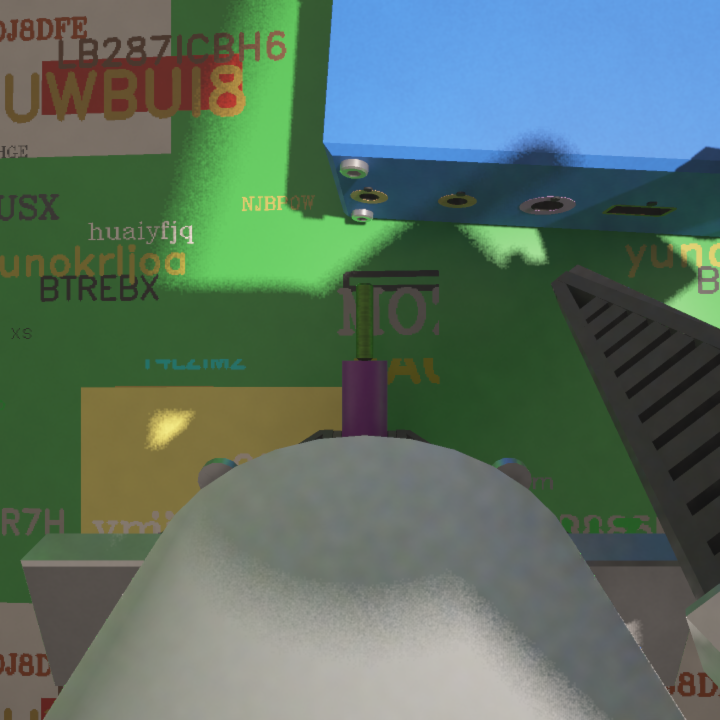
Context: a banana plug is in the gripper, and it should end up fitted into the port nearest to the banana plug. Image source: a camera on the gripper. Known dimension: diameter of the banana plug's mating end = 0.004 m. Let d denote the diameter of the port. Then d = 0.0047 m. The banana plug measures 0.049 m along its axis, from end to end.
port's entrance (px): [369, 196]
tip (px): [364, 283]
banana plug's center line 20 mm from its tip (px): [364, 369]
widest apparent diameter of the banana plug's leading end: 12 px
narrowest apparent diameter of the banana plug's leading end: 2 px
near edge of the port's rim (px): [369, 193]
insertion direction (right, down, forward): [0.07, -1.00, 0.00]
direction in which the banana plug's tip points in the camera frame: [0.00, -1.00, 0.01]
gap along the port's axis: 20.2 mm
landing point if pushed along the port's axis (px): [370, 197]
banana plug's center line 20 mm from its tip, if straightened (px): [358, 369]
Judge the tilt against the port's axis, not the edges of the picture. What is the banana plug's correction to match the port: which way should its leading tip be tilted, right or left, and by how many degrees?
Right, 4 degrees
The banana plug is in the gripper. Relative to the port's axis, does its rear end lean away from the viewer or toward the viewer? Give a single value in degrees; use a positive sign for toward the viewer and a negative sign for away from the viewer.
0
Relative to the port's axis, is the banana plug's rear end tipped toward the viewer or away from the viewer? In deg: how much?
0 degrees
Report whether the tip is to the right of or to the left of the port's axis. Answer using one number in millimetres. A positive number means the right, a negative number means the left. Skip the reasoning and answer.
+0.4
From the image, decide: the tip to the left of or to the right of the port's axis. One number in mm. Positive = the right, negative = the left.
+0.4
